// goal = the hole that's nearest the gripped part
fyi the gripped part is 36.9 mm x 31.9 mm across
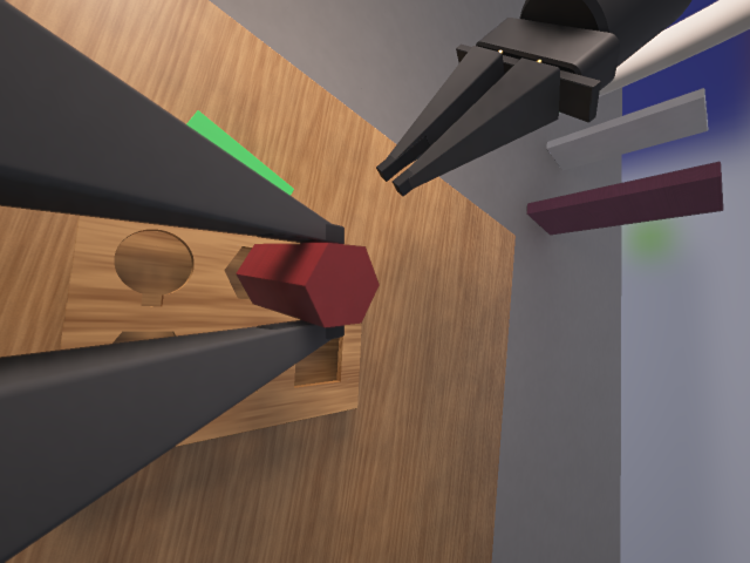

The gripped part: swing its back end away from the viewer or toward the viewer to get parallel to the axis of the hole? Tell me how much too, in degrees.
toward, 0.1 degrees
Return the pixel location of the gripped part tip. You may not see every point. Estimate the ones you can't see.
(270, 274)
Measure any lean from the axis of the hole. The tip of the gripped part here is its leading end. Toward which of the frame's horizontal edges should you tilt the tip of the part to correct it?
Toward the bottom edge
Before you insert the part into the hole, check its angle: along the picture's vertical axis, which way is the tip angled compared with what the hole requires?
Up
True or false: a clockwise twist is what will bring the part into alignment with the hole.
True
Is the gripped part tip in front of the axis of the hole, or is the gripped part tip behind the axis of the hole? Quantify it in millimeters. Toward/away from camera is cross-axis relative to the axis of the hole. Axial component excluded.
in front, 6.3 mm
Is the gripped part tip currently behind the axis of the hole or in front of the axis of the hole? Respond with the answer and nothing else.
in front
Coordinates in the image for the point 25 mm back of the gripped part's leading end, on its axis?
(292, 277)
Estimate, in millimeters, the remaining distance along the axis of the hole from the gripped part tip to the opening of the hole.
36.0 mm
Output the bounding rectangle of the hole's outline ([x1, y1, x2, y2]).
[225, 246, 281, 300]
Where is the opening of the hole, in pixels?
(255, 273)
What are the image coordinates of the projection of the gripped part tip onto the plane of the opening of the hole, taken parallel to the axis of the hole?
(246, 277)
